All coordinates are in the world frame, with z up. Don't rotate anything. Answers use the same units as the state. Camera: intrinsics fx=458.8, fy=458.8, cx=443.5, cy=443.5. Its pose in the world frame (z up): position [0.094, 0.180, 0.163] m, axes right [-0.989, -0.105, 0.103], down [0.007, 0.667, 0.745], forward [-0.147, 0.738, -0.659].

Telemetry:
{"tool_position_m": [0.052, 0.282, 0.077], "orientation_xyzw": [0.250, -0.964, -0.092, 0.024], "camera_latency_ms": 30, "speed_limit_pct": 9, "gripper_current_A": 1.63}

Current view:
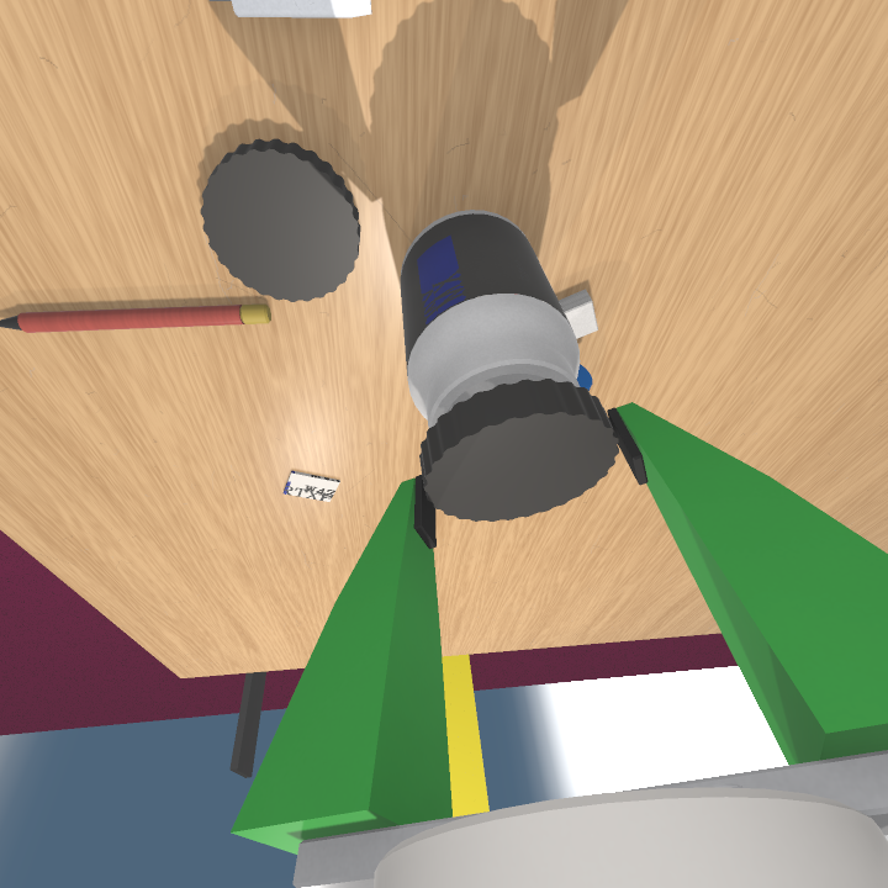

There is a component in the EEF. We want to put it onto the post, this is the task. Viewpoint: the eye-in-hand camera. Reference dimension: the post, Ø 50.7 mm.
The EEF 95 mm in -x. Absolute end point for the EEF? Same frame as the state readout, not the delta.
[-0.043, 0.282, 0.077]
